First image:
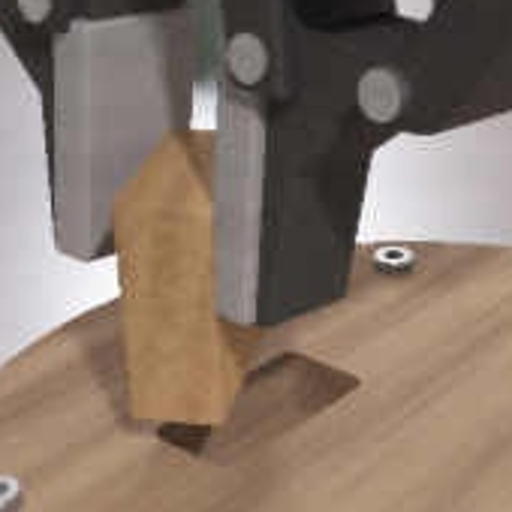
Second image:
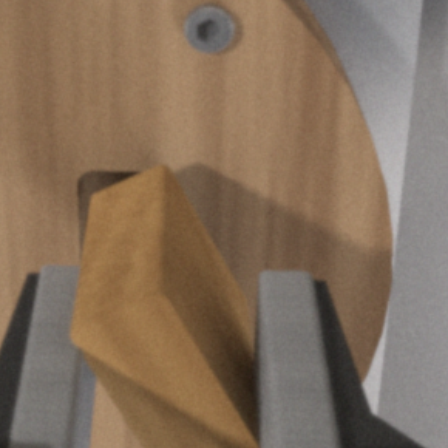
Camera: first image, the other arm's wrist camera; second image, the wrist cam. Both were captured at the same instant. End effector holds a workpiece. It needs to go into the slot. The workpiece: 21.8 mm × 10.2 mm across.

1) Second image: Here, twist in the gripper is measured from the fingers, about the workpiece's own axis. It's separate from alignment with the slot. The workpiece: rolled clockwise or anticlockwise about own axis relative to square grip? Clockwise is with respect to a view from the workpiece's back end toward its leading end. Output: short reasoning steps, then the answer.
Across its leading end, its midline runs from [132, 267] to [209, 235]
Square in the fingers, that would run from [127, 250] to [213, 252]
So it's rolled about 28° anticlockwise
Final answer: Anticlockwise
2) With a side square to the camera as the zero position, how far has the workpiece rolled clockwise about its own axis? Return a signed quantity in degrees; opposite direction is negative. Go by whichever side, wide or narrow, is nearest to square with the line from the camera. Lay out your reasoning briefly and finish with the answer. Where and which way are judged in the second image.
Across its leading end, its midline runs from [132, 267] to [209, 235]
Square to the camera, that would run from [127, 250] to [213, 252]
So it's rolled about 28° anticlockwise
Final answer: -28
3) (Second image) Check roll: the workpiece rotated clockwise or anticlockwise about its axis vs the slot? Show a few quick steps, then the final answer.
Across its leading end, its midline runs from [132, 267] to [209, 235]
Matched to the slot, that would run from [127, 250] to [213, 252]
So it's rolled about 28° anticlockwise
Final answer: Anticlockwise
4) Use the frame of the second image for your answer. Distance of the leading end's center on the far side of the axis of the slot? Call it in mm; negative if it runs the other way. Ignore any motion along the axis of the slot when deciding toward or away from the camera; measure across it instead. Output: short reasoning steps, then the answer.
The second image: leading end at [170, 251], slot at [128, 255]
The first image: leading end at [201, 370], slot at [261, 406]
Let g be the gap along the axis, d the offset away from the second image's camera, and s the offset to the right in the second image
s ≈ 5.0 mm
In the second image it looks -0.9 mm out along the axis: 0.57 g + 0.82 d - 0.03 s = -0.9
In the first image it looks 4.3 mm out along the axis: 0.85 g + 0.38 d + 0.37 s = 4.3
Solving: g = 4.8 mm, d = -4.2 mm
Final answer: -4.2
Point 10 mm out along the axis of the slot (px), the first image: [258, 329]
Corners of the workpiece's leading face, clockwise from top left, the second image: [87, 196], [166, 161], [249, 305], [173, 335]
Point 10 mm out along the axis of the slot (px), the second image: [124, 305]
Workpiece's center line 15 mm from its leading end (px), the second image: [169, 334]
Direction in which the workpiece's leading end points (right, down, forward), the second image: [0.06, -0.38, 0.92]
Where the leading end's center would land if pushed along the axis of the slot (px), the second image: [170, 229]
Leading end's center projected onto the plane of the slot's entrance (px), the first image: [204, 406]
